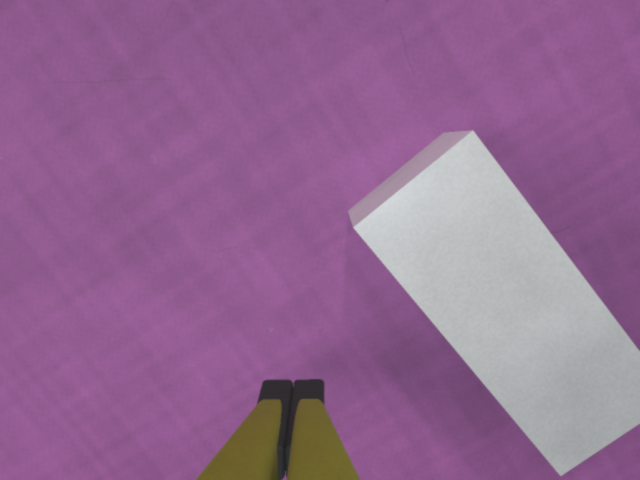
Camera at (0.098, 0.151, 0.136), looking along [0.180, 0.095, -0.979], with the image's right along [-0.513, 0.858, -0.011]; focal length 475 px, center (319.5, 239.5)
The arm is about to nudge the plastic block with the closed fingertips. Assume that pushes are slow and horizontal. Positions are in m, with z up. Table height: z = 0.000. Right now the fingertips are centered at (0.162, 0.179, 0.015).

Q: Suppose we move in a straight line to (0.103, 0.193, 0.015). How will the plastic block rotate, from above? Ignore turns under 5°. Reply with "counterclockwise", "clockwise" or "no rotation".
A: clockwise
